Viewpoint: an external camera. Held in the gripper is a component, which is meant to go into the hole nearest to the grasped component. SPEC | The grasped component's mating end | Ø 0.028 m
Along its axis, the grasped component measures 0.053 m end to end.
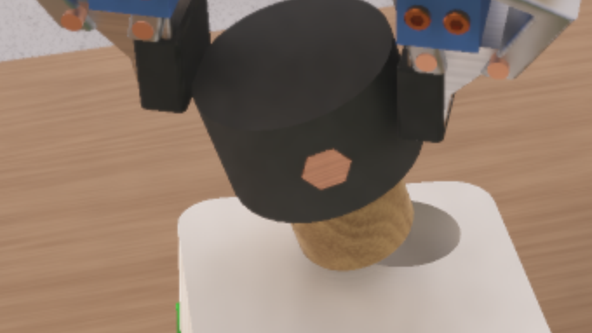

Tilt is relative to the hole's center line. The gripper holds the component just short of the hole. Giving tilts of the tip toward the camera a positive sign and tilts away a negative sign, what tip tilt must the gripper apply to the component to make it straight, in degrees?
+12°

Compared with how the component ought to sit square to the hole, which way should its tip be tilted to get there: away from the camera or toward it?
Toward it

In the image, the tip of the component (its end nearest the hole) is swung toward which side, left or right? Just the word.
right

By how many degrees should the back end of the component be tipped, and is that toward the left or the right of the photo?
17°, toward the right.

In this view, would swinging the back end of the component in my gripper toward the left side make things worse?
Yes

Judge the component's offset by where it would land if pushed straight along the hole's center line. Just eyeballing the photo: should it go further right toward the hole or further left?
It should go further right.

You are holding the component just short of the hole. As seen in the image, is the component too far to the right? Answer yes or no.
No

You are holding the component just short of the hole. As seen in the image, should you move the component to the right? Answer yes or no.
Yes

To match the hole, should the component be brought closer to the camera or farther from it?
Farther
